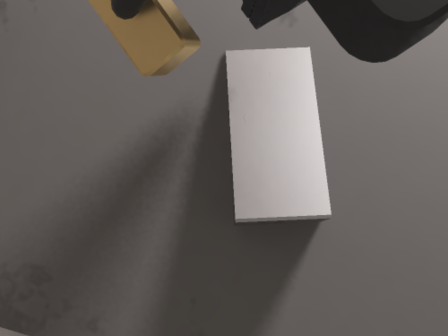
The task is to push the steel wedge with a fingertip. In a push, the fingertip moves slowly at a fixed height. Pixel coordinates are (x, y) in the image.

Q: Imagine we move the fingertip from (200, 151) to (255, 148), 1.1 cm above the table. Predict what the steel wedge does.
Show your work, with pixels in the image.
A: In the image, it goes mostly right.
The center of mass is at (275, 157).
The push's line passes above the center of mass.
Pushing right, above the center of mass, turns it clockwise.
Answer: It slides, and turns clockwise by about 10° (seen from above).
